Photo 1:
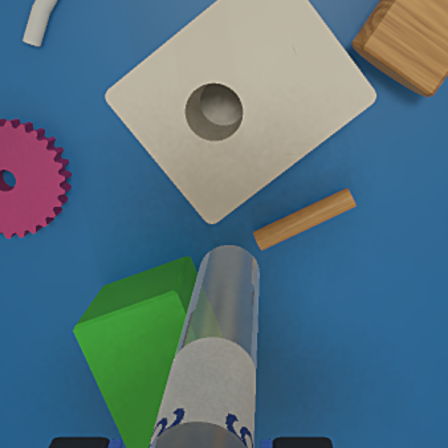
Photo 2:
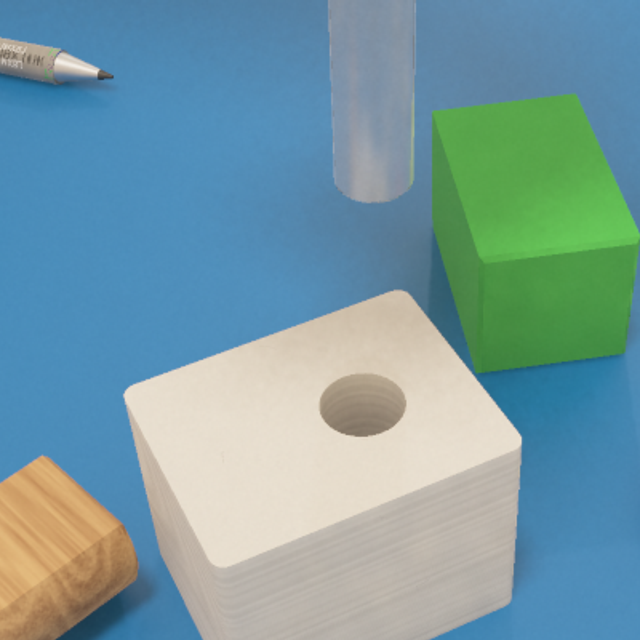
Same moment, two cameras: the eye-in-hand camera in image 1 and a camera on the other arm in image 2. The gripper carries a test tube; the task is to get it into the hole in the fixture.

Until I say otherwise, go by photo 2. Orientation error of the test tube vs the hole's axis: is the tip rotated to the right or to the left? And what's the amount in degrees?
1° left
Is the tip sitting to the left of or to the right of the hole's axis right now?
right
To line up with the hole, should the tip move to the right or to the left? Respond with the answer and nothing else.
left
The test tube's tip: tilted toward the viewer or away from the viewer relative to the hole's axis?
toward
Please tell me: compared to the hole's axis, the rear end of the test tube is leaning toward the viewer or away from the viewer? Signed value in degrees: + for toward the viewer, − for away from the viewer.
-3
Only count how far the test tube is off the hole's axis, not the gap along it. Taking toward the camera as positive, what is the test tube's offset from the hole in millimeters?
-43.1 mm
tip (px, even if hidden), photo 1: (229, 272)
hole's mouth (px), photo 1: (214, 112)
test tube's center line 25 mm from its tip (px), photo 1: (223, 314)
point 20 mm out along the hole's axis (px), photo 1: (208, 118)
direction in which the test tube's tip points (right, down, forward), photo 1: [0.01, -0.24, 0.97]
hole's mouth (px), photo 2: (362, 404)
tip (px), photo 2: (373, 182)
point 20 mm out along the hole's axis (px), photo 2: (358, 333)
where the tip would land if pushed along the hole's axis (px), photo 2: (377, 264)
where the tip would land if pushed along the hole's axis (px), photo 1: (233, 246)
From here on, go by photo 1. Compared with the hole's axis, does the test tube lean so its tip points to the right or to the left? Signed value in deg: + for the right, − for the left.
1
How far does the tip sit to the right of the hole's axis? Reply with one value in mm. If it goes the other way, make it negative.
5.6
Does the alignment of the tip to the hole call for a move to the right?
no
